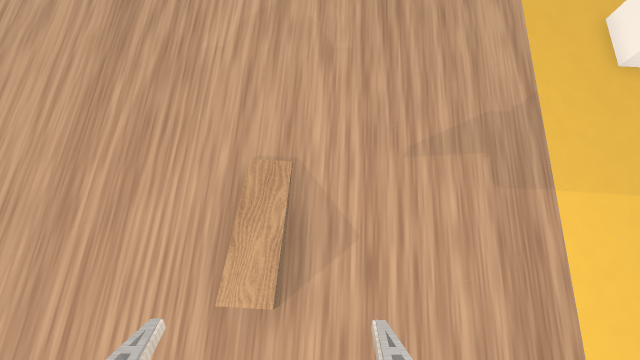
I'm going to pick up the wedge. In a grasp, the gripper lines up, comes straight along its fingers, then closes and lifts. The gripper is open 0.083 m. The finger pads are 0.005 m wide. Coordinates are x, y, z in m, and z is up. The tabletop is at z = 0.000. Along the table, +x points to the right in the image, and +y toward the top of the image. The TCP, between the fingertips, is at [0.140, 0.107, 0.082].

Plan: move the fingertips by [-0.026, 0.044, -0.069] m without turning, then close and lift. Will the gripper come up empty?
No.

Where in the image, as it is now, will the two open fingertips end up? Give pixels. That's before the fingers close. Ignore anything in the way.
[182, 236] and [310, 237]

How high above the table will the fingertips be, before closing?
0.013 m
